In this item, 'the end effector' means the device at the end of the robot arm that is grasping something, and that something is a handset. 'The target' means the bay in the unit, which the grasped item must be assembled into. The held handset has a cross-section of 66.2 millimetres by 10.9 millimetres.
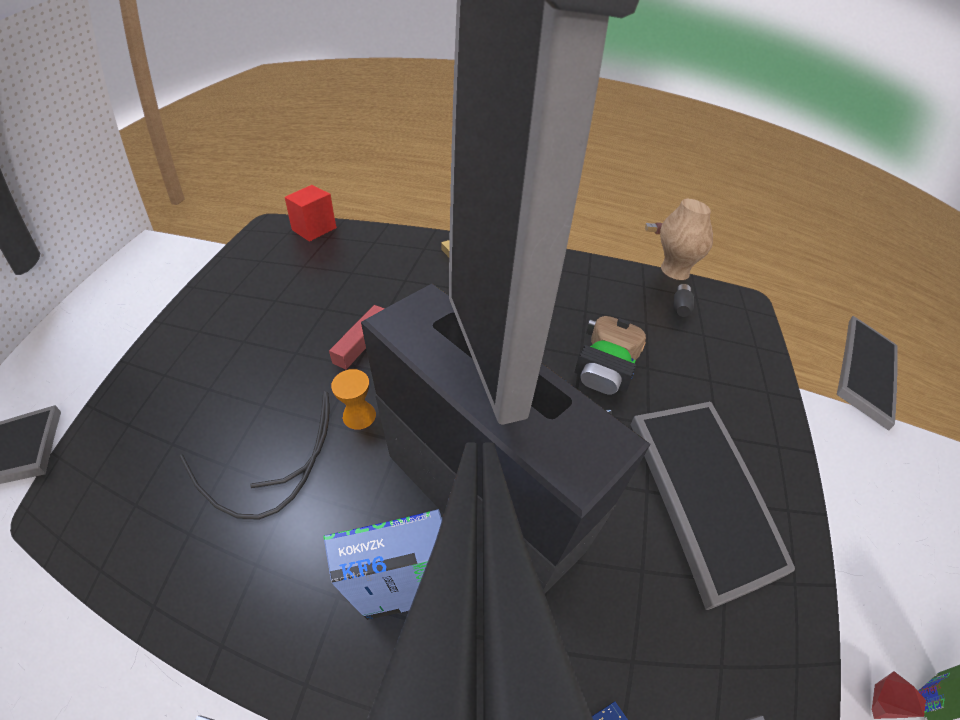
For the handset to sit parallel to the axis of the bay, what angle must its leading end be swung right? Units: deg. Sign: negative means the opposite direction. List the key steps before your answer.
Leading end at (484, 351)
50 mm back along its center line: (494, 239)
If it were straight, that would be at (489, 236)
The difference has a component of 5.2 px right
At about 3.33 px/mm, that's 5.2 / 3.33 = 1.6 mm
Its tail end leans asin(1.6 / 50) = 2° that way, so its leading end points left
=> +2
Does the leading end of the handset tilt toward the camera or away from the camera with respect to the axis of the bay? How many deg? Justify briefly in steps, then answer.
If it were straight, the handset would be seen about 44° from end-on
It's seen about 43° from end-on
Its tail end leans 44 - 43 = 1° toward the camera, so its leading end points away from the camera
=> Away, 1°
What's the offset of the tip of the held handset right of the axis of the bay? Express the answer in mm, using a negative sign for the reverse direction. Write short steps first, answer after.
Leading end at (484, 351), bay at (497, 360)
Gap along the axis ≈ 11.0 mm
Pushed straight in, it lands at (483, 371)
Its miss has a component of 13.8 px left
Scale that way ≈ 2.53 px/mm
Offset = 13.8 / 2.53 = 5.5 mm
=> -5.5
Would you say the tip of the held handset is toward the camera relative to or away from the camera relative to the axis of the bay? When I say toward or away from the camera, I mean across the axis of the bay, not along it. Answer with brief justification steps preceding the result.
Leading end at (484, 351), bay at (497, 360)
Gap along the axis ≈ 11.0 mm
Pushed straight in, it lands at (483, 371)
Its miss has a component of 11.9 px toward the camera
Scale that way ≈ 1.87 px/mm
Offset = 11.9 / 1.87 = 6.4 mm
=> Toward
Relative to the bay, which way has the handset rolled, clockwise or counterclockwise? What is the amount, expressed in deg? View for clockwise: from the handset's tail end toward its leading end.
Clockwise, 26°
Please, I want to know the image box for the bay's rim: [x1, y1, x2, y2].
[429, 310, 575, 422]
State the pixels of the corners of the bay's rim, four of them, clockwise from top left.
(429, 324), (454, 310), (575, 401), (551, 422)
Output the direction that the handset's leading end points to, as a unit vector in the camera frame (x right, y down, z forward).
[-0.05, 0.66, 0.75]
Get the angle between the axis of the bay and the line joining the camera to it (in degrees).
43°
